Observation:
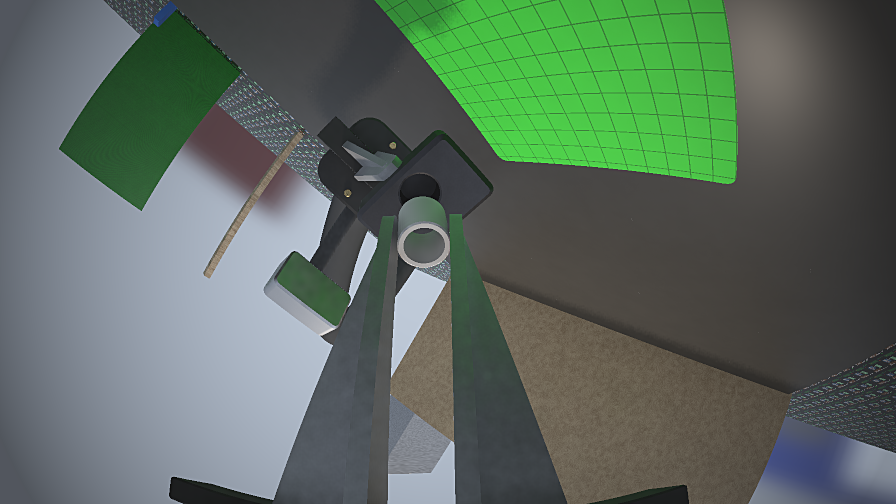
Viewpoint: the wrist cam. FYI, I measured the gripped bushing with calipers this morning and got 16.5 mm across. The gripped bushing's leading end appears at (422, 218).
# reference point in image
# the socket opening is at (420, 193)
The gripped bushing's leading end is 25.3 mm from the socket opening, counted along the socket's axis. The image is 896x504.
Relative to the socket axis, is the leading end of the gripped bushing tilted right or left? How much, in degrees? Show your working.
Leading end at (422, 218)
10 mm back along its center line: (423, 232)
If it were straight, that would be at (424, 229)
The difference has a component of 1.6 px left
At about 3.09 px/mm, that's 1.6 / 3.09 = 0.5 mm
Its tail end leans asin(0.5 / 10) = 3° that way, so its leading end points right
=> right, 3°
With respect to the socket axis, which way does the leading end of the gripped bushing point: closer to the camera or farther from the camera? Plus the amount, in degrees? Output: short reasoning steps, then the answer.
If it were straight, the gripped bushing would be seen about 21° from end-on
It's seen about 27° from end-on
Its tail end leans 27 - 21 = 6° farther from the camera, so its leading end points closer to the camera
=> closer, 6°
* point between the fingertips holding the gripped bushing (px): (423, 220)
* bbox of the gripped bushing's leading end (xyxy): [398, 196, 445, 238]
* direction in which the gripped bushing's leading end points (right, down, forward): [-0.10, -0.53, 0.84]
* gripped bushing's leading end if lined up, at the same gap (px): (424, 214)
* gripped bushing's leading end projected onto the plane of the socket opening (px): (418, 197)
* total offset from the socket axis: 1.7 mm
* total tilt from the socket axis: 7°
